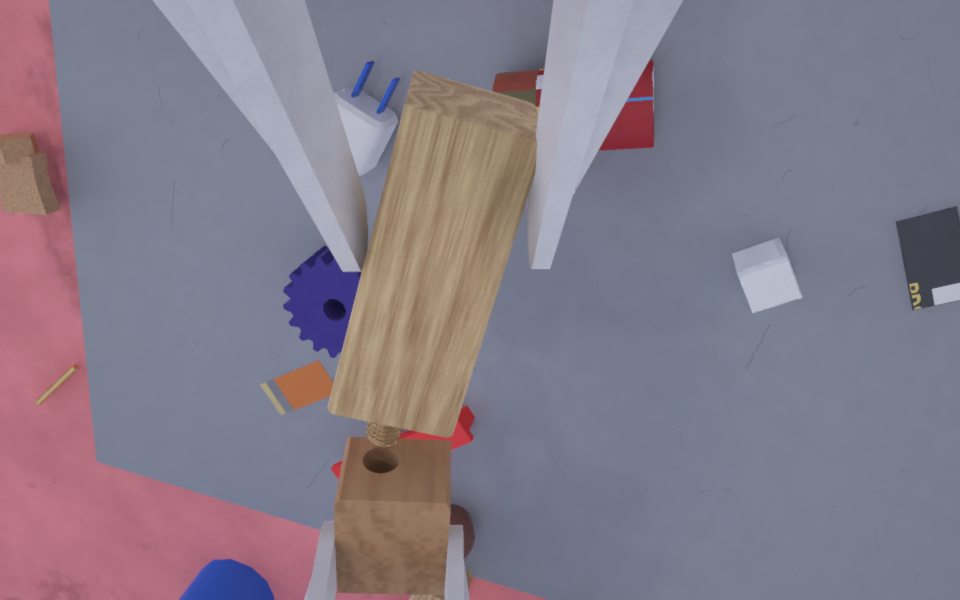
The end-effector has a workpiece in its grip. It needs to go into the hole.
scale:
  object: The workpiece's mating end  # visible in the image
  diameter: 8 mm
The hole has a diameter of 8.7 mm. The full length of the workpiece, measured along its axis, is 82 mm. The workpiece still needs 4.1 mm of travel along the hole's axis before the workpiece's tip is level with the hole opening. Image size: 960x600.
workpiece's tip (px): [382, 435]
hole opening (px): [381, 459]
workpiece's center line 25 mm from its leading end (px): [405, 352]
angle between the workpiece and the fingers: 42.7 degrees
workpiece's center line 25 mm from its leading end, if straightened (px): [382, 349]
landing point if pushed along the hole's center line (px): [382, 448]
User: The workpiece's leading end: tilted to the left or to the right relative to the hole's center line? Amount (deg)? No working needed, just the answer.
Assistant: 11.6 degrees left
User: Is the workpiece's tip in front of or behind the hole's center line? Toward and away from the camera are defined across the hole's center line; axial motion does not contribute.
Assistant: behind
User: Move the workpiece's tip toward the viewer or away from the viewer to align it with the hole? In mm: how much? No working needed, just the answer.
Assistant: 3.9 mm toward
